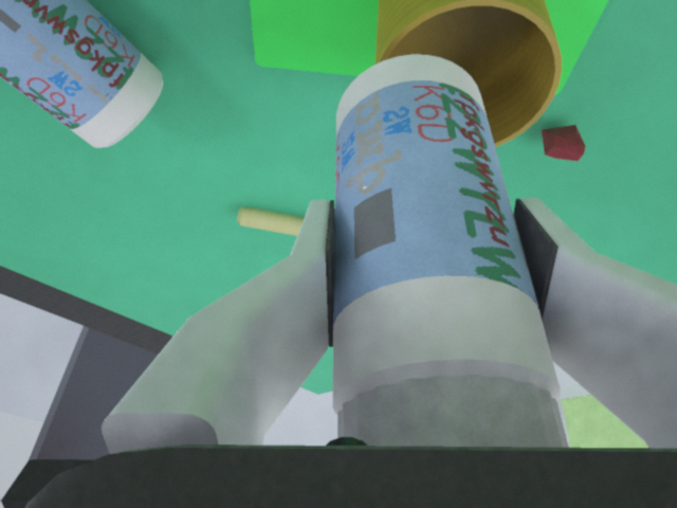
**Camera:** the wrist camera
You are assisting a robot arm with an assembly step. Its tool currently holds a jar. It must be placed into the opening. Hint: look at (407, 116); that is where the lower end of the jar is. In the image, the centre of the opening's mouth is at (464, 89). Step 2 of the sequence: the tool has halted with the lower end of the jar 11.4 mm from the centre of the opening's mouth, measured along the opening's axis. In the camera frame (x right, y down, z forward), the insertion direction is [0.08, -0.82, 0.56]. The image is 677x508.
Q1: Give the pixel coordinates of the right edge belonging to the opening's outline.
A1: (554, 77)

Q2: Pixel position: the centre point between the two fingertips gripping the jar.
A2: (421, 245)

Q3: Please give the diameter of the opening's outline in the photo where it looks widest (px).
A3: 180 px

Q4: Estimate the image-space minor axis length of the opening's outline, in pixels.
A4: 140 px

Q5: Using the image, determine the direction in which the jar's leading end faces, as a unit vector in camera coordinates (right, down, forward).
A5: [0.01, -0.81, 0.59]

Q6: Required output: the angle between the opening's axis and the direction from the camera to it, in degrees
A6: 38°

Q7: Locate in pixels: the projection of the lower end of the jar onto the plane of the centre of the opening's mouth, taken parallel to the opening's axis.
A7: (407, 91)

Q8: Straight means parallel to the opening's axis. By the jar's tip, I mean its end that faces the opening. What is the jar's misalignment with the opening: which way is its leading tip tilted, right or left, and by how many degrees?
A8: Left, 4 degrees

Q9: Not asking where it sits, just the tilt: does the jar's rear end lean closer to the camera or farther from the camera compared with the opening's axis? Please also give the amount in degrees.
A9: closer, 1°

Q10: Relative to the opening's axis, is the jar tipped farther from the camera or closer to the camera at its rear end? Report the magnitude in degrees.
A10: closer, 1°

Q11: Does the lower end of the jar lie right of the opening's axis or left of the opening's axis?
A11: left

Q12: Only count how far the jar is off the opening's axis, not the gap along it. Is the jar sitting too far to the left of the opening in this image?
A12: Yes
